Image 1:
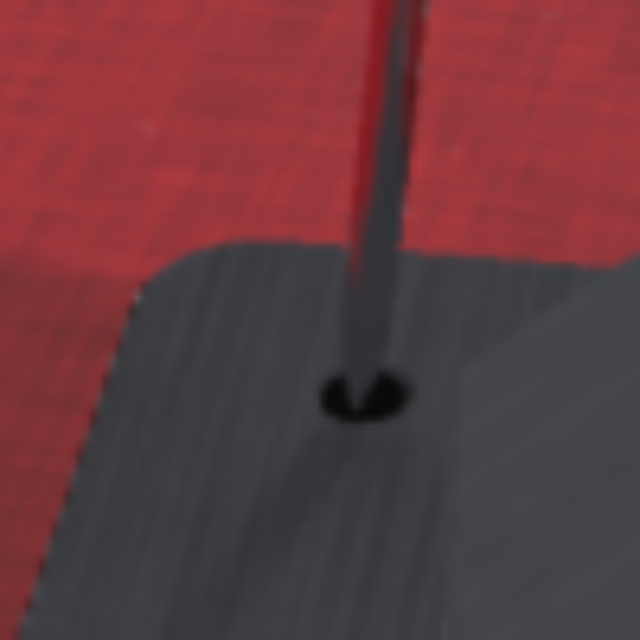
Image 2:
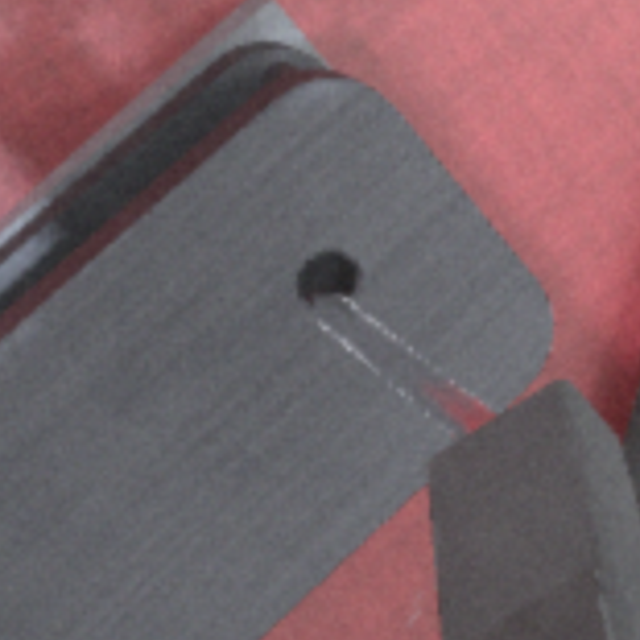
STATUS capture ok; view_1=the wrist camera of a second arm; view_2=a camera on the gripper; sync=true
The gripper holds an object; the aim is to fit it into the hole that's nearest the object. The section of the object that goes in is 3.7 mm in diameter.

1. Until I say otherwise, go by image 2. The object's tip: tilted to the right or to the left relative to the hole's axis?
left
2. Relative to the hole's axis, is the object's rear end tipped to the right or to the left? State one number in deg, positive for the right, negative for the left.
6
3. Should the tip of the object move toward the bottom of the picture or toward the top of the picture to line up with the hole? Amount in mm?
up, 1 mm
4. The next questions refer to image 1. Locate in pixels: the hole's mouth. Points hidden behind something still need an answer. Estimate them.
(363, 391)
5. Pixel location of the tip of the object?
(356, 408)
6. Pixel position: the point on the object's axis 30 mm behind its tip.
(395, 49)
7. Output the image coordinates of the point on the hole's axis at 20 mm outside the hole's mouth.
(359, 164)
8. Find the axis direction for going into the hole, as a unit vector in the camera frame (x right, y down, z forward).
[-0.04, 0.85, 0.52]
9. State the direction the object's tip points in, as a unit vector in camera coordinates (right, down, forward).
[-0.14, 0.88, 0.46]
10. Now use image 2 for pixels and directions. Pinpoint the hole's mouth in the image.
(330, 283)
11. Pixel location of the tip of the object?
(314, 296)
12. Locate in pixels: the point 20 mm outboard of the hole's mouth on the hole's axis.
(385, 339)
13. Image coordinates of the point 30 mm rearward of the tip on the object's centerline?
(436, 394)
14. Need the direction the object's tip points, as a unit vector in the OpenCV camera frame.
[-0.44, -0.20, 0.88]
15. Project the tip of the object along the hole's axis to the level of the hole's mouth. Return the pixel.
(313, 296)
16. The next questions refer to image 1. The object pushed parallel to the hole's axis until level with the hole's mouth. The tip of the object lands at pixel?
(356, 410)
